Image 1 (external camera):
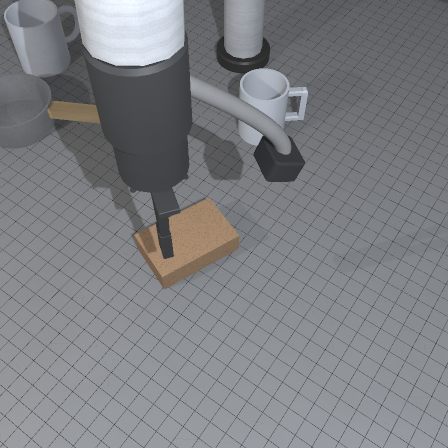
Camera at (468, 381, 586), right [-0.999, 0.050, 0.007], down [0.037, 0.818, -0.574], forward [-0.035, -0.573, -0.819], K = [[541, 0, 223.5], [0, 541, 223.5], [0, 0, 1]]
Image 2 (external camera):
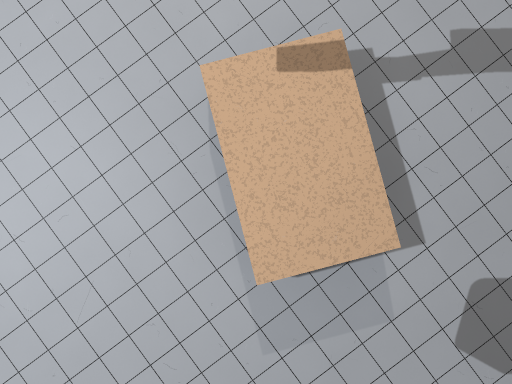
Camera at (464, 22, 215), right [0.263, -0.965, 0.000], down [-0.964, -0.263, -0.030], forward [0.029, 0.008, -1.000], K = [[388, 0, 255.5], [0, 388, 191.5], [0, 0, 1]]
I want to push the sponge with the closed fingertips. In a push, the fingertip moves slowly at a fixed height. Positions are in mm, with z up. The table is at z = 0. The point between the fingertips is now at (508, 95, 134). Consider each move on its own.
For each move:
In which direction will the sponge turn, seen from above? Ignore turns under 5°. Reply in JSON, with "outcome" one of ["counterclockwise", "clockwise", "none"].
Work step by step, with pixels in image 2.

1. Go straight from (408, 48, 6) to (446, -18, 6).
Center of mass: (296, 159)
Path: (181, 292) to (318, 255)
Looking along the push, its line passes 52 mm right of the center of mass.
Pushing on the right turns it counterclockwise.
Answer: {"outcome": "counterclockwise"}

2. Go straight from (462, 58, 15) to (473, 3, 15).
Center of mass: (296, 159)
Path: (188, 188) to (297, 197)
Looking along the push, its line passes 19 mm right of the center of mass.
Pushing on the right turns it counterclockwise.
Answer: {"outcome": "counterclockwise"}

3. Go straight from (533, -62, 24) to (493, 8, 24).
Center of mass: (296, 159)
Path: (455, 113) to (299, 154)
Looking along the push, its line passes 1 mm right of the center of mass.
That leaves almost no lever to turn it.
Answer: {"outcome": "none"}
